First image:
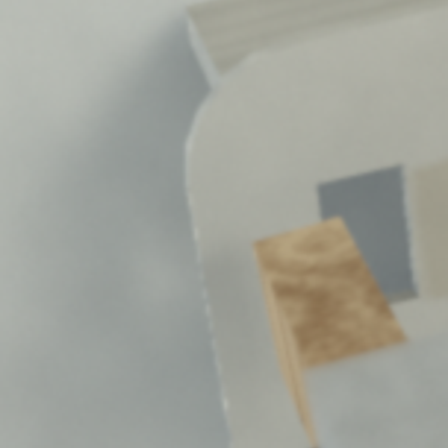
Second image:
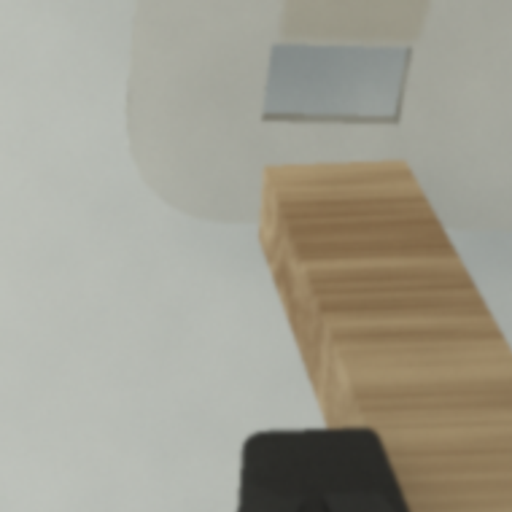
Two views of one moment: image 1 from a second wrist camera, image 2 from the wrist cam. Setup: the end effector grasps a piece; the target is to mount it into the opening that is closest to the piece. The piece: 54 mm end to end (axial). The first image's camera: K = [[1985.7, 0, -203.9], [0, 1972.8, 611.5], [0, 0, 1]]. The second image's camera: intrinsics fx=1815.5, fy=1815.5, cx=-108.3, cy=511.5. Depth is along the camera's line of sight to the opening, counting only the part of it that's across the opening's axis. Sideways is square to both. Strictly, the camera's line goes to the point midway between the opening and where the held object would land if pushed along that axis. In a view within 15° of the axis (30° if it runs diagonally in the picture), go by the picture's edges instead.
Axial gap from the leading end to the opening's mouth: 7.6 mm
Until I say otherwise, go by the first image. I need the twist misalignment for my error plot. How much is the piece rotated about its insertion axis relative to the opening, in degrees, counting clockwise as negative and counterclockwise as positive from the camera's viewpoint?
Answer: 3°
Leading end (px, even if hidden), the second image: [329, 197]
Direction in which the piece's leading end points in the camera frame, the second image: [0.01, -0.56, 0.83]
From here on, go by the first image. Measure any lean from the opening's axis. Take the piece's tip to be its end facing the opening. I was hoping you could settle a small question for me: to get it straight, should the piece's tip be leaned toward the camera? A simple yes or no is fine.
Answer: No
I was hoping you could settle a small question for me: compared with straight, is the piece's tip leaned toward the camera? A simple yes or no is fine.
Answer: Yes
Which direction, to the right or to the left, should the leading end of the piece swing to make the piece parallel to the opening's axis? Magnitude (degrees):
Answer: 0 deg
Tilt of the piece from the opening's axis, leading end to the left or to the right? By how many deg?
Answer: 0 deg
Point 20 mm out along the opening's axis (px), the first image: [439, 367]
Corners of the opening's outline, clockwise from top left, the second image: [271, 44], [412, 47], [398, 124], [261, 121]
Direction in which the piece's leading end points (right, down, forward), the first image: [0.01, -0.56, 0.83]
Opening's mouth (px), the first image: [368, 242]
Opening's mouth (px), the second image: [336, 84]
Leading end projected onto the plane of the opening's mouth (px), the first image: [287, 249]
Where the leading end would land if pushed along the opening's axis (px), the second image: [313, 154]
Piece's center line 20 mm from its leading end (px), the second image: [391, 331]
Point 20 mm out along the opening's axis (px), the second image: [385, 202]
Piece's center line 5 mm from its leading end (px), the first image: [324, 326]
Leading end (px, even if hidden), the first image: [308, 293]
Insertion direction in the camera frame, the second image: [0.04, -0.57, 0.82]
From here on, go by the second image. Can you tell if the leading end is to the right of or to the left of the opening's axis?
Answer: Left
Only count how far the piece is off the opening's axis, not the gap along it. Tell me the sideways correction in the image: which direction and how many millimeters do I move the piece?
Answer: Right, 3.2 mm
